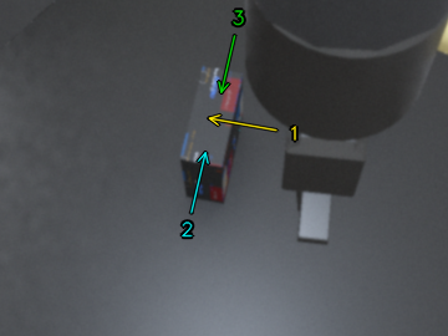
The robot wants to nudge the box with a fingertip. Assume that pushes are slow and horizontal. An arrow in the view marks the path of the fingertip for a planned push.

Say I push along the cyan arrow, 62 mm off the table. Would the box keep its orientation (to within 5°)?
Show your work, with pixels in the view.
The push goes from [191, 212] to [205, 152].
In the view, it goes mostly up.
The center of mass is at [213, 137]. Projected to the push's height, it's at [212, 121].
The push's line passes through the center of mass.
Pushing up, through the center of mass, slides it with almost no turn.
Answer: Yes.
